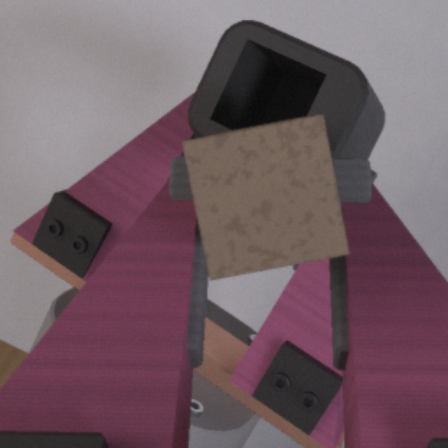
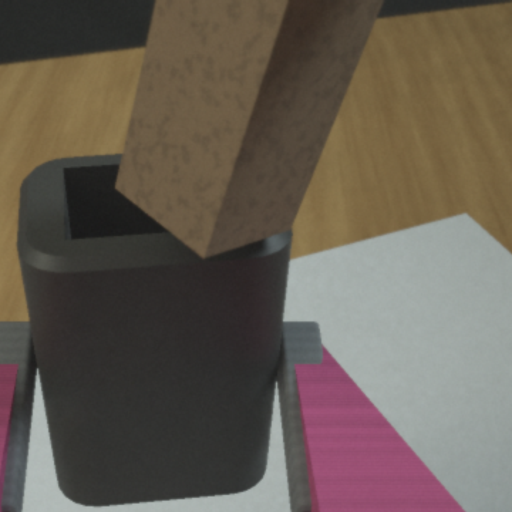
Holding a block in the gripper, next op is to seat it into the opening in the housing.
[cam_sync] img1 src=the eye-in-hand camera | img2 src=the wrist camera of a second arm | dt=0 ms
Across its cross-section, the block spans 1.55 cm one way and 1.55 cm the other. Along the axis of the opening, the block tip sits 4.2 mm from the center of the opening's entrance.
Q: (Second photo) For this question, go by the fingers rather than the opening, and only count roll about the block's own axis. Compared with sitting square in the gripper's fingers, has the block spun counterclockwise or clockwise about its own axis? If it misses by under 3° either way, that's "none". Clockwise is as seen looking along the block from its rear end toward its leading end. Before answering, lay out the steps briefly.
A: Across its leading end, its midline runs from (161, 178) to (249, 244)
Square in the fingers, that would run from (171, 177) to (239, 246)
So it's rolled about 12° counterclockwise
Answer: counterclockwise

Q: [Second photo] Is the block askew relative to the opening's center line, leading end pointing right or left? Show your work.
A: Leading end at (203, 210)
20 mm back along its center line: (256, 42)
If it were straight, that would be at (207, 37)
The difference has a component of 49.3 px right
At about 9.71 px/mm, that's 49.3 / 9.71 = 5.1 mm
Its rear end leans asin(5.1 / 20) = 15° that way, so its leading end points left
Answer: left

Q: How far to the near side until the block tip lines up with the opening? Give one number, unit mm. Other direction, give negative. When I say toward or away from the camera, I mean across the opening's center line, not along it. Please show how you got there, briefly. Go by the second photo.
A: The second photo: leading end at (203, 210), opening at (135, 196)
The first photo: leading end at (268, 161), opening at (267, 97)
Let g be the gap along the axis, d the offset away from the second photo's camera, and s the offset to the right in the second photo
s ≈ 8.7 mm
In the second photo it looks -2.0 mm out along the axis: 0.88 g + 0.48 d - 0.02 s = -2.0
In the first photo it looks 10.9 mm across the axis (down is positive): -1.0 d - 0.05 s = 10.9
Solving: g = 4.1 mm, d = -11.3 mm
Answer: -11.3

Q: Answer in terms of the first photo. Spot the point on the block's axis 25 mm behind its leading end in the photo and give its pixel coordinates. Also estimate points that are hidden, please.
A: (268, 168)

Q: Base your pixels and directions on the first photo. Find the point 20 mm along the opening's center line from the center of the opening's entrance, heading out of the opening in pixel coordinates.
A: (243, 81)

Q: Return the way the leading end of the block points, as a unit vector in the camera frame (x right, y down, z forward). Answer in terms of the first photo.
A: [0.01, -0.09, 1.00]

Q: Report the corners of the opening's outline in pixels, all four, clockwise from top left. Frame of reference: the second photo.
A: (63, 167), (196, 158), (217, 228), (64, 240)

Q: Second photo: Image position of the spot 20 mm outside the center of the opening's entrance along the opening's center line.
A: (128, 43)

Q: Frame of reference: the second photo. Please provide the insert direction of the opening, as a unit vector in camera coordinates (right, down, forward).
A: [0.02, 0.73, 0.68]

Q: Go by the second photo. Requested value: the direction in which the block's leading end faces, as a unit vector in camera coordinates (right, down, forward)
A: [-0.23, 0.72, 0.65]

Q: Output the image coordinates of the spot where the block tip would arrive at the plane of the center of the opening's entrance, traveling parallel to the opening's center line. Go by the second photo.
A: (203, 240)

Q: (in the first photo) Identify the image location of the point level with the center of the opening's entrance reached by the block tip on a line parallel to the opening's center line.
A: (273, 162)

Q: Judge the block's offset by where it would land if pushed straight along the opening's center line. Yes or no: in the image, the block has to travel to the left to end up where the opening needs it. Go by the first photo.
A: Yes
